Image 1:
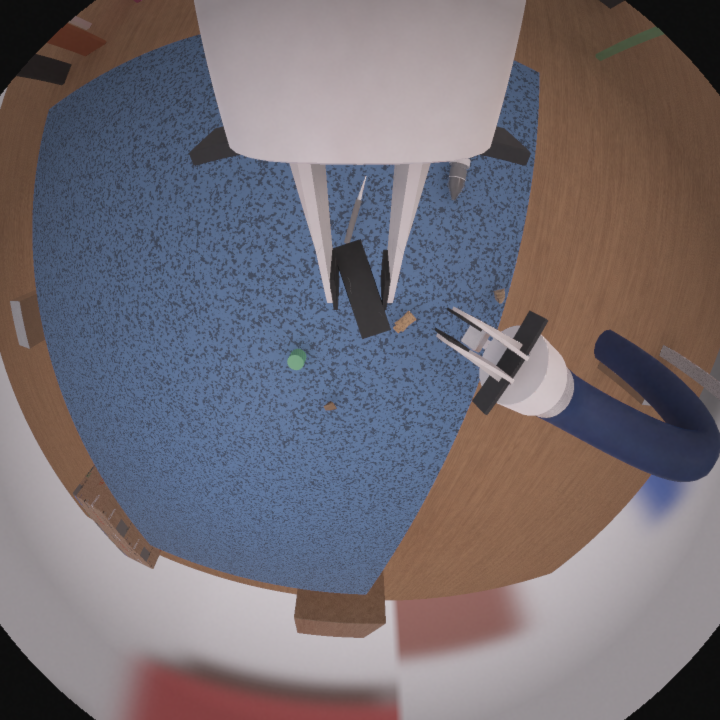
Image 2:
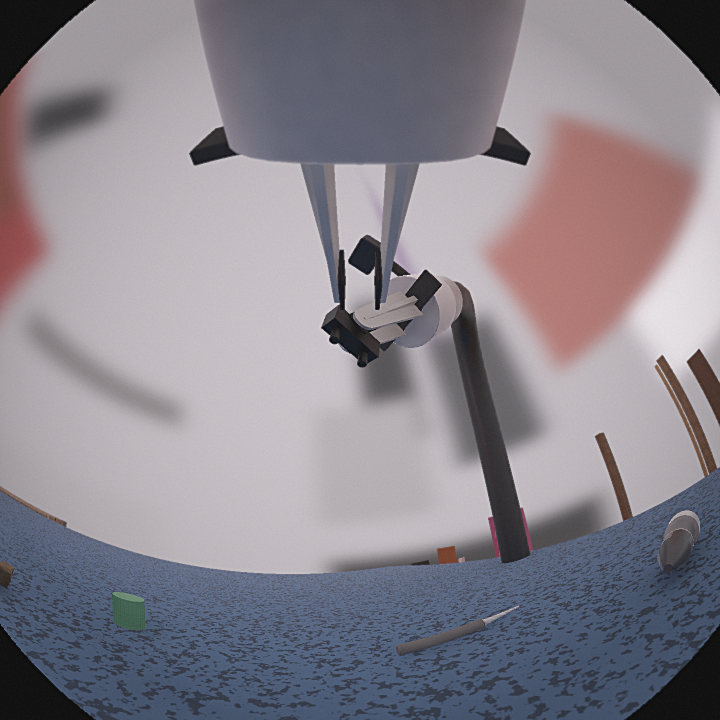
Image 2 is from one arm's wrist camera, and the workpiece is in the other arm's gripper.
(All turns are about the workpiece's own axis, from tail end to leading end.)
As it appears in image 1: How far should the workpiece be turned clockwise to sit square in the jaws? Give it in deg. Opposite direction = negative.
+18.3
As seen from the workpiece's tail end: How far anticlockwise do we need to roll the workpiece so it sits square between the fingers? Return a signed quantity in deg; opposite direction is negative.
-18.3
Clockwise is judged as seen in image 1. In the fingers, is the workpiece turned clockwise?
No
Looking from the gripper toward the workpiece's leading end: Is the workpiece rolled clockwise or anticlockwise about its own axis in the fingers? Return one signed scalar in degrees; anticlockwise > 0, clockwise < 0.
+18.3
